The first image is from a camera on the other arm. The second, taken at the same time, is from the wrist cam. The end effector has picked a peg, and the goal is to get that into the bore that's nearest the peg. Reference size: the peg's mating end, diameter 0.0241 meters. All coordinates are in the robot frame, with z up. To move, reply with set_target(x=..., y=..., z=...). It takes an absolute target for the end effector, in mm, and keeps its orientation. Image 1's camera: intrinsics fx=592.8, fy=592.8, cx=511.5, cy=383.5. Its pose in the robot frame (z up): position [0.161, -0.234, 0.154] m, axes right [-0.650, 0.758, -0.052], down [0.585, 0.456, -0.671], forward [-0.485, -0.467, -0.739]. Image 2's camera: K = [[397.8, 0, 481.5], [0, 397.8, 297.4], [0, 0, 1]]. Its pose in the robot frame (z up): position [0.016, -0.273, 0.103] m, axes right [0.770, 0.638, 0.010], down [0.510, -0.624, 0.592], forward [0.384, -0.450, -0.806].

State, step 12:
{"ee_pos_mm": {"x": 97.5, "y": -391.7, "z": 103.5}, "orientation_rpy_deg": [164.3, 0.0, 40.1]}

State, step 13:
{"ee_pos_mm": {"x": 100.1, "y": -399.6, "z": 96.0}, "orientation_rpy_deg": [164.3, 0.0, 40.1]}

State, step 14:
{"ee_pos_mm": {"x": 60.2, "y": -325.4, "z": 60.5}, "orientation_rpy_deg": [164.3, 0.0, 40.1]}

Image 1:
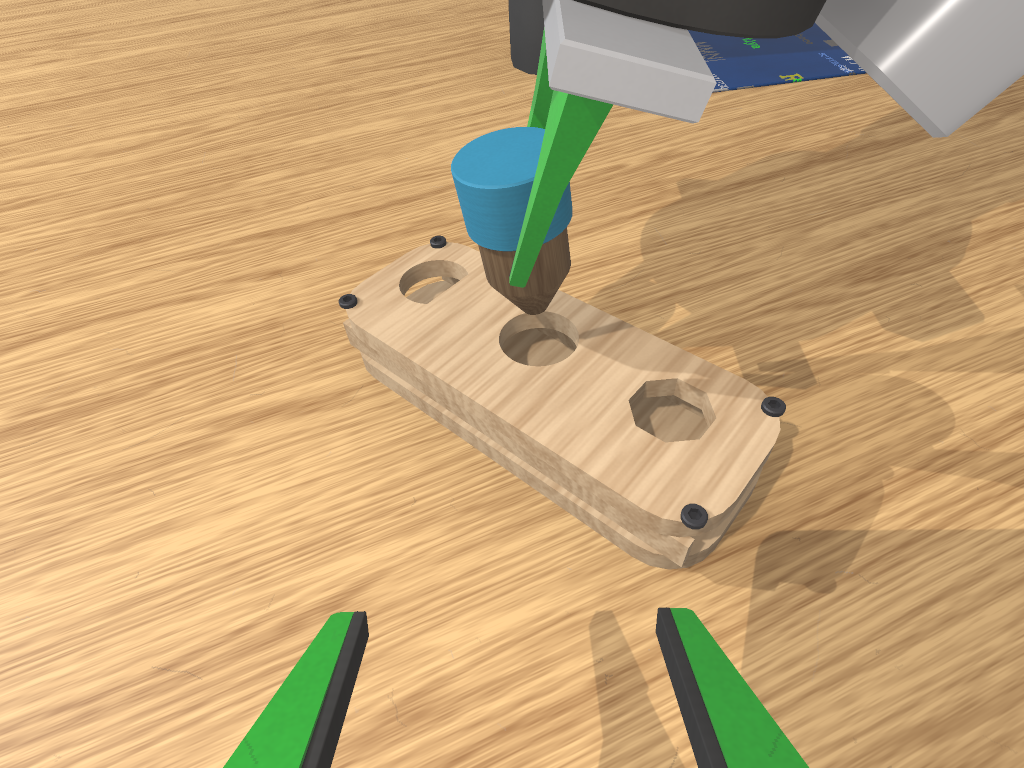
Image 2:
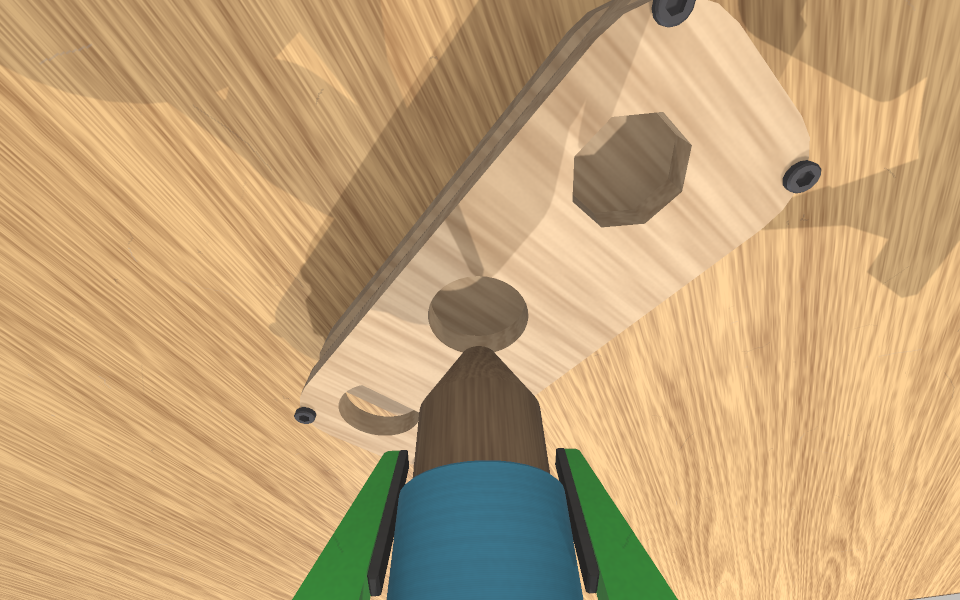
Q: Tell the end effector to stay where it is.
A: set_target(x=60.2, y=-325.4, z=60.5)
